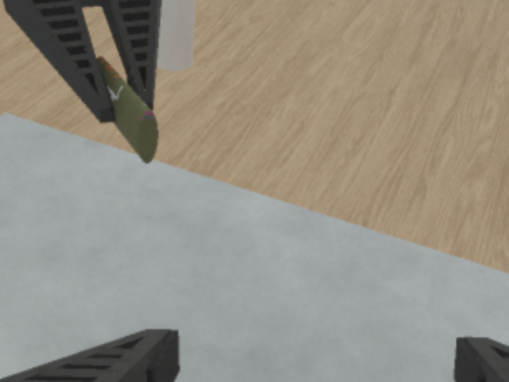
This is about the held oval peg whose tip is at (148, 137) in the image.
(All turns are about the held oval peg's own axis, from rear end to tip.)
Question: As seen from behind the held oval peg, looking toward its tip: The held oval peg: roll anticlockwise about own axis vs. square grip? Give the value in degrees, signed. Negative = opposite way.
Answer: 10
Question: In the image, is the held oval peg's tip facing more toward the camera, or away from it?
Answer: toward
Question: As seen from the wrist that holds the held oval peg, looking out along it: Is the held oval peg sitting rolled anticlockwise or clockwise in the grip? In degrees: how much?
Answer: anticlockwise, 10°
